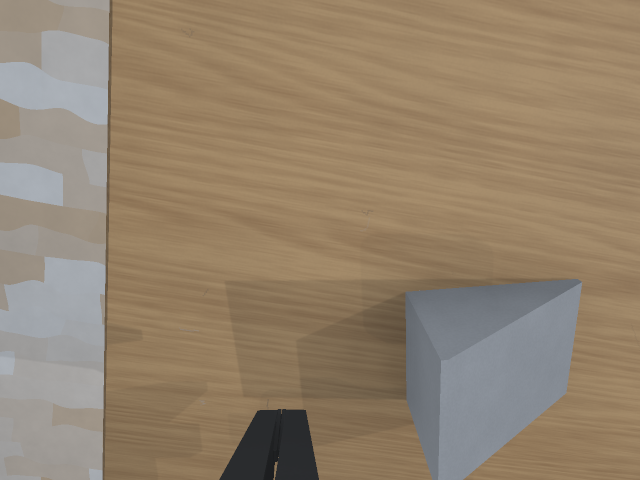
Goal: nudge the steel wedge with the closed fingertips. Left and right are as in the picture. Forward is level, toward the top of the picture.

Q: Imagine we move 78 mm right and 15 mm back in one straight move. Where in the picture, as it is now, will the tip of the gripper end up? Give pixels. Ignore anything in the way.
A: (523, 450)

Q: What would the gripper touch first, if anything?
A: The steel wedge

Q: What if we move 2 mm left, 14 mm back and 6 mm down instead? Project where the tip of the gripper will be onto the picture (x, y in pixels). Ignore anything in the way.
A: (277, 435)

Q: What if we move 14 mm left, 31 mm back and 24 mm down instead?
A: (254, 434)

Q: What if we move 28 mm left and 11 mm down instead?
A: (202, 391)

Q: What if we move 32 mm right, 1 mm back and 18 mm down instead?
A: (376, 378)

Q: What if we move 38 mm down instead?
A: (288, 345)

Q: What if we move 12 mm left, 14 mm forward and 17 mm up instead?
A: (227, 417)

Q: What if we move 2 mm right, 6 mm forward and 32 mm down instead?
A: (292, 338)
